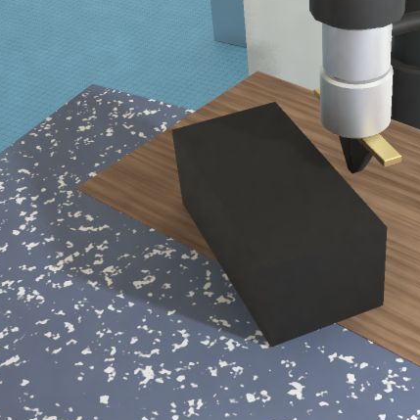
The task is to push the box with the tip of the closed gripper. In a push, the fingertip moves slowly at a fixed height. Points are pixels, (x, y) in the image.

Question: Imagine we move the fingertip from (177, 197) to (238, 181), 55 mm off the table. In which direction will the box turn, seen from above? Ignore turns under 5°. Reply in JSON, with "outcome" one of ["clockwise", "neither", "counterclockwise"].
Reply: {"outcome": "clockwise"}
